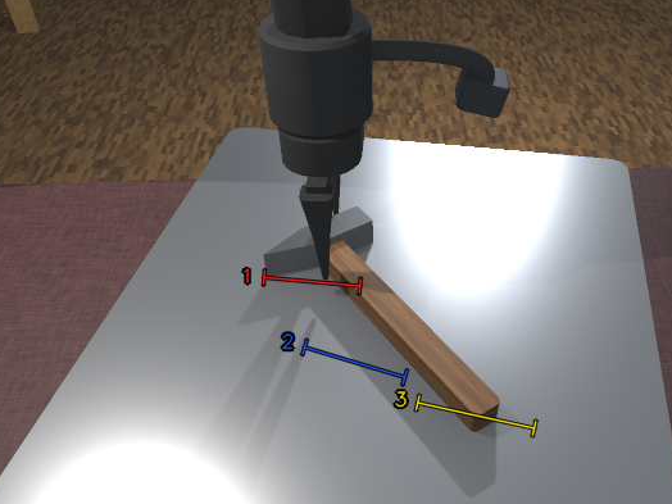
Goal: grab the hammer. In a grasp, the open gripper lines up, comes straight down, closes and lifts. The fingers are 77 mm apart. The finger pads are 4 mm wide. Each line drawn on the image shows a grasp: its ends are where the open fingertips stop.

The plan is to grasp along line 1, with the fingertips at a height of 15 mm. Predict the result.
A finger hits the hammer on the way in.
